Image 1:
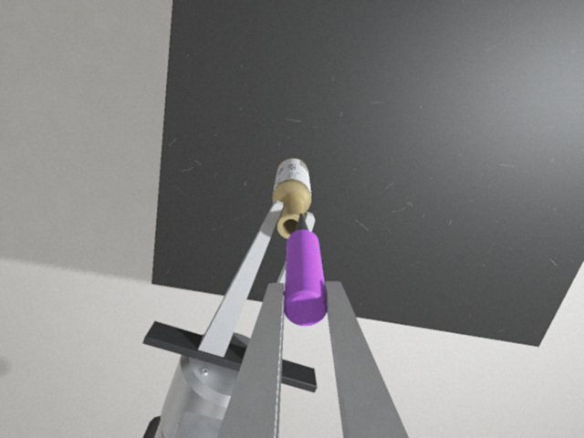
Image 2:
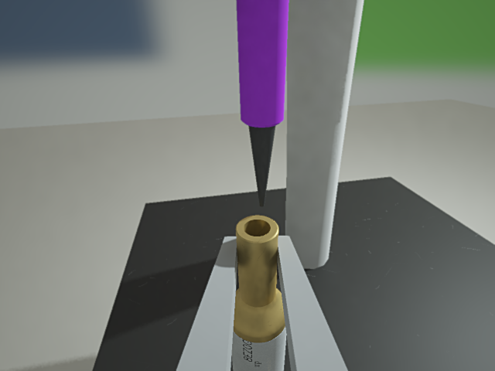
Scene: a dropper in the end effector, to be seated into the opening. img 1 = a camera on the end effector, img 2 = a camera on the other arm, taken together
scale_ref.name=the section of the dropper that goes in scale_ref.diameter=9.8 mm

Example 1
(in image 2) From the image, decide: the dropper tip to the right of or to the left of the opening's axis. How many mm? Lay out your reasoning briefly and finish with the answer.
Tip at [261, 205], opening at [257, 227]
Gap along the axis ≈ 2.9 mm
Pushed straight in, it lands at [261, 211]
Its miss has a component of 4.8 px right
Scale that way ≈ 2.53 px/mm
Offset = 4.8 / 2.53 = 1.9 mm
Answer: 1.9 mm right
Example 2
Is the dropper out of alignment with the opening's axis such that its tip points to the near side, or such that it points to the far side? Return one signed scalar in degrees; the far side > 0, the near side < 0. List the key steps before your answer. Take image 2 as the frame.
If it were straight, the dropper would be seen about 55° from end-on
It's seen about 55° from end-on
Its tail end leans 55 - 55 = 0°
Answer: 0
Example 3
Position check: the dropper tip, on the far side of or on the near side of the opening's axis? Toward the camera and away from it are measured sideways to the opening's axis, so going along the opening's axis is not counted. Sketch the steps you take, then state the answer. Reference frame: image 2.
Image 2: tip at [261, 205], opening at [257, 227]
Image 1: tip at [301, 214], opening at [291, 226]
Let g be the gap along the axis, d the offset away from image 2's camera, and s the offset to the right in image 2
s ≈ 1.9 mm
In image 2 it looks 8.9 mm out along the axis: 0.77 g + 0.63 d - 0.01 s = 8.9
In image 1 it looks -7.1 mm out along the axis: 0.41 g - 0.85 d + 0.33 s = -7.1
Solving: g = 3.0 mm, d = 10.5 mm
Answer: far side
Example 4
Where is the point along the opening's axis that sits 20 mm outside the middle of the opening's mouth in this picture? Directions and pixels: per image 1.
[290, 242]
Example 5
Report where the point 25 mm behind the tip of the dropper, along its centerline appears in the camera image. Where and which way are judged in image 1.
[302, 233]
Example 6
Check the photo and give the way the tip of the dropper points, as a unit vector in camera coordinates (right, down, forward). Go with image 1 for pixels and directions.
[0.00, -0.39, 0.92]
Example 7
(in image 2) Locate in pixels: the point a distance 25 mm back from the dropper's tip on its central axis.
[262, 148]
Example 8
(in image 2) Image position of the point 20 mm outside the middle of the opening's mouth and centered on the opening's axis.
[256, 182]
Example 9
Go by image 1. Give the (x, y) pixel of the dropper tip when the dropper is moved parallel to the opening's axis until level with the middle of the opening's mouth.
[301, 212]
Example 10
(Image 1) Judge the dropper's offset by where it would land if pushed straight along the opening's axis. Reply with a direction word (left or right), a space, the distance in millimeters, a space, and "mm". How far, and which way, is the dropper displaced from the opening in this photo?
right 6.0 mm
